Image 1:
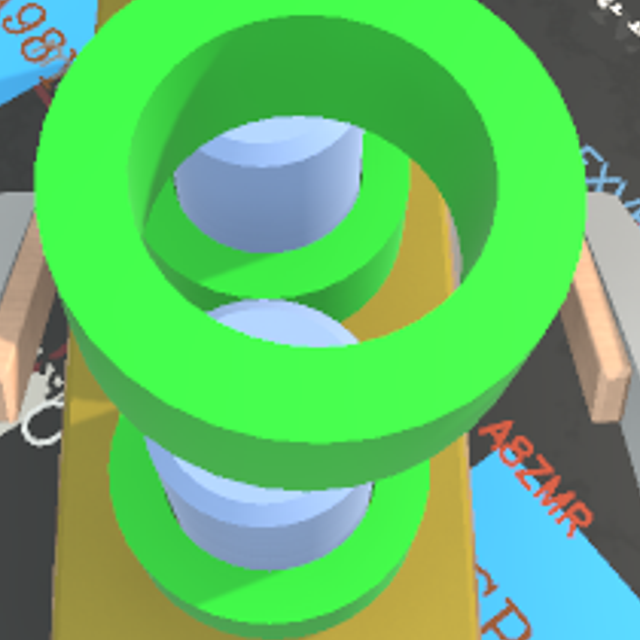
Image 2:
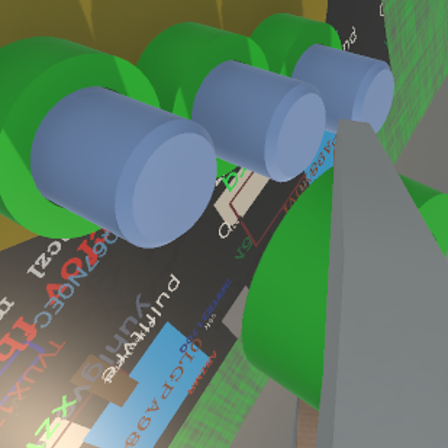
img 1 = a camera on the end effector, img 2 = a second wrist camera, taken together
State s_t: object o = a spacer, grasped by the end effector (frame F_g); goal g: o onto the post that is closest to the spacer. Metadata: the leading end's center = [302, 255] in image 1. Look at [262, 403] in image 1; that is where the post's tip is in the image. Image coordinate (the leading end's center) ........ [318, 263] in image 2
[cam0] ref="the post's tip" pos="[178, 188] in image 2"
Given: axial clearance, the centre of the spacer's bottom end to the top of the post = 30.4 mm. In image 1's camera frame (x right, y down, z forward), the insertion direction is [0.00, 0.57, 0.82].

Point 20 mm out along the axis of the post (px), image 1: [255, 332]
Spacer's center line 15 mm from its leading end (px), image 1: [313, 173]
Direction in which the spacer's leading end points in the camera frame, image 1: [-0.05, 0.53, 0.85]
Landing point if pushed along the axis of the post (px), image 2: [187, 203]
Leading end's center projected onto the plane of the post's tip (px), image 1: [302, 380]
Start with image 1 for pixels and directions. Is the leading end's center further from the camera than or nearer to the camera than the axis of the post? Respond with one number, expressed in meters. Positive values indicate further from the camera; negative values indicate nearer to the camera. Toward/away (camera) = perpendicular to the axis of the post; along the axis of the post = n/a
0.002
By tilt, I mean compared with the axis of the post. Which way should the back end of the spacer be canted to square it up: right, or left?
It should be canted left.
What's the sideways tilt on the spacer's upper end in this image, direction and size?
Right, 3°
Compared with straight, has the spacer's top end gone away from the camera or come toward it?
Toward
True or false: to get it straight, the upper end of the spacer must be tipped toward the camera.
False
